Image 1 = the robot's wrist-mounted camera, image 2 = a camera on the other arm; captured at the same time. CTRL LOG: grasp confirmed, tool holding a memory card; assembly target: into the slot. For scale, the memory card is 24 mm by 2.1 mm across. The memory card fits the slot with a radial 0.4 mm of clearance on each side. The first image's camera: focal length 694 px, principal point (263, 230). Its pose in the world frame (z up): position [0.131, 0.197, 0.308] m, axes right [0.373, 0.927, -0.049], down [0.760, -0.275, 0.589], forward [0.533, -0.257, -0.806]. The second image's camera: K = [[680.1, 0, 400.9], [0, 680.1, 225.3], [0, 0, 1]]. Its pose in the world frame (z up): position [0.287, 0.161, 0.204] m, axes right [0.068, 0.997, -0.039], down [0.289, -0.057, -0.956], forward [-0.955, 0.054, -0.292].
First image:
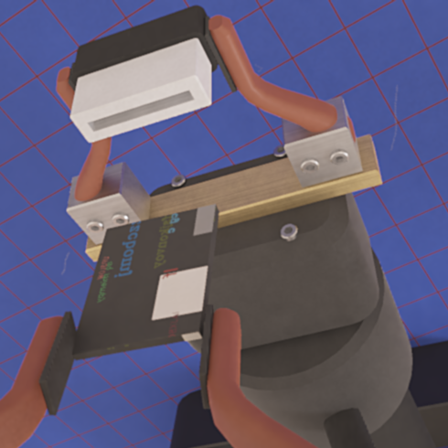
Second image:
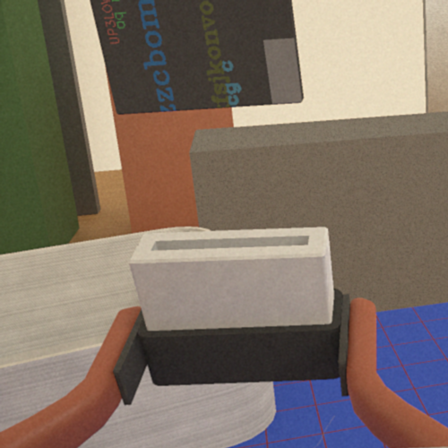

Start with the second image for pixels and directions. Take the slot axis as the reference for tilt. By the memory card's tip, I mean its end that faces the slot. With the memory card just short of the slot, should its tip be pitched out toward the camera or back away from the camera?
Back away from the camera

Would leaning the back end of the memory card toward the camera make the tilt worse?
No

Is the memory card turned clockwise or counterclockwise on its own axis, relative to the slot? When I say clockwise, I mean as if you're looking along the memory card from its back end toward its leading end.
Clockwise

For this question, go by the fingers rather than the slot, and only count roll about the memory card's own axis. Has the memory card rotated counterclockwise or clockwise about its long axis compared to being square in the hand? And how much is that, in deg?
14.9° counterclockwise

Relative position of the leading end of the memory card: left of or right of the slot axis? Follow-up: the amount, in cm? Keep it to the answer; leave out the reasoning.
0.1 cm right

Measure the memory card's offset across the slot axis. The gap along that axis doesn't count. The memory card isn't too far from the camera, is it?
No, it isn't.

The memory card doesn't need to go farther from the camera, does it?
Yes, it does.
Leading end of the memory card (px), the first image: (162, 219)
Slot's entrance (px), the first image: (140, 111)
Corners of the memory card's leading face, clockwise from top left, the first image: (106, 227), (215, 203), (219, 210), (111, 235)
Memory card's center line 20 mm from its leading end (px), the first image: (146, 293)
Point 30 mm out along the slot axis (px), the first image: (129, 213)
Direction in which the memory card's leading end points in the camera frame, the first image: [0.04, -0.68, 0.73]
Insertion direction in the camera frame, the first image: [-0.05, -0.76, 0.65]
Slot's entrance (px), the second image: (231, 243)
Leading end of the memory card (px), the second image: (211, 107)
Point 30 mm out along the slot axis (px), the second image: (197, 58)
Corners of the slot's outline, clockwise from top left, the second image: (155, 240), (309, 235), (307, 245), (150, 250)
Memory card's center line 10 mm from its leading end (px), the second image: (197, 28)
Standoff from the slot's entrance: 2.6 cm
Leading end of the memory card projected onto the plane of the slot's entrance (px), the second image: (240, 271)
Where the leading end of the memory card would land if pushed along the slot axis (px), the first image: (167, 133)

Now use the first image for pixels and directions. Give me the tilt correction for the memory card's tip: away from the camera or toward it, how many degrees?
Toward the camera, 5.5°

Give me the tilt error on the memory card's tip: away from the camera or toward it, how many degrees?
Away from the camera, 5.5°
